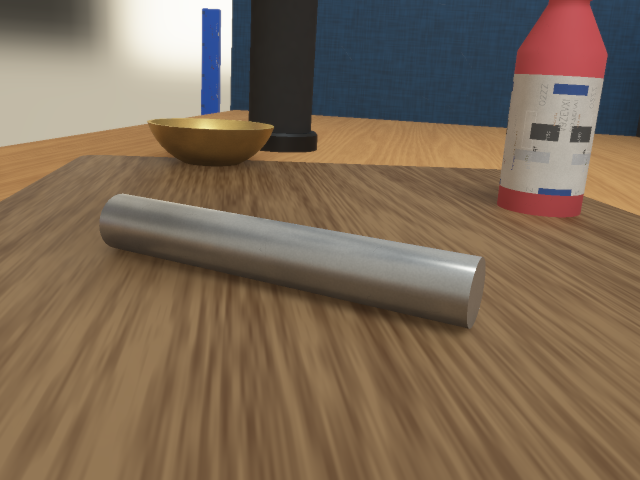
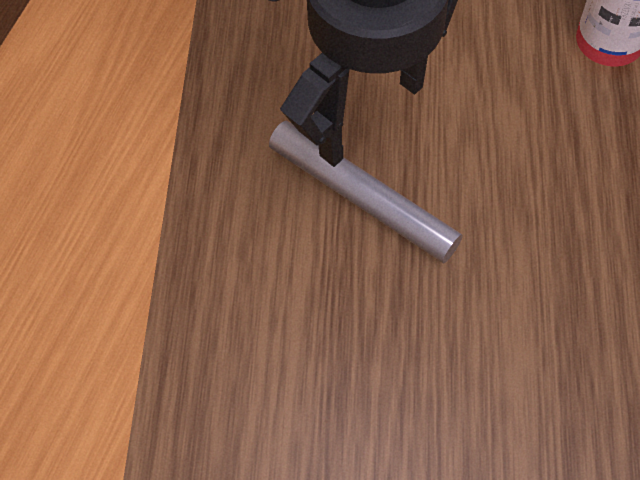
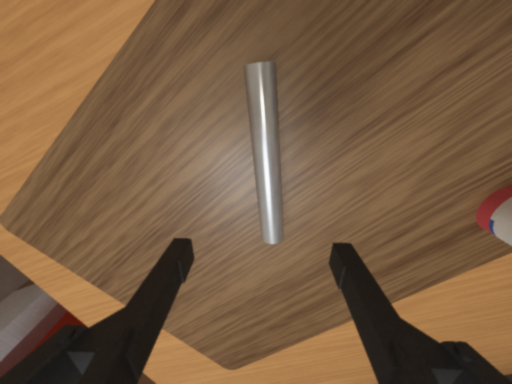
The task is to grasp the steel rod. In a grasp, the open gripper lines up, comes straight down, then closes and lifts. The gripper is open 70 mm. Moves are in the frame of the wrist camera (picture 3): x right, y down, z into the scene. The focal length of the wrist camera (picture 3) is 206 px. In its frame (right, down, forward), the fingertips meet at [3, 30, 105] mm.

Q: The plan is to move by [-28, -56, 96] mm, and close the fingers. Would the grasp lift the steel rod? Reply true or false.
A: false

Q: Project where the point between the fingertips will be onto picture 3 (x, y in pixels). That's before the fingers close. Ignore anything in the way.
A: [229, 165]

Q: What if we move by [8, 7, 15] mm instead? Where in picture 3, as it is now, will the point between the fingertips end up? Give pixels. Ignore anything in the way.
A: [273, 256]

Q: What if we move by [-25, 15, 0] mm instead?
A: [212, 280]

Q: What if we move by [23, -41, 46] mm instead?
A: [291, 177]

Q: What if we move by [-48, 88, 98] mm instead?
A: [209, 311]

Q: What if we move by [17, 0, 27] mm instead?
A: [286, 238]

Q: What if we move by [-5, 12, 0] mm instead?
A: [250, 275]

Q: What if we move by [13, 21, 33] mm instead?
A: [279, 267]

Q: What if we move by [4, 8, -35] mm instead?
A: [275, 303]
